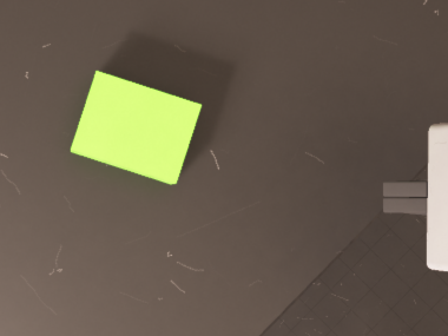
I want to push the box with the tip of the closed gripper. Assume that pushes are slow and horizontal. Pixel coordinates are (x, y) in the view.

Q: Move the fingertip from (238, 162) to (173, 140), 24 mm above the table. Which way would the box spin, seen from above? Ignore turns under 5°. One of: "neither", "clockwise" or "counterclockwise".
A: neither
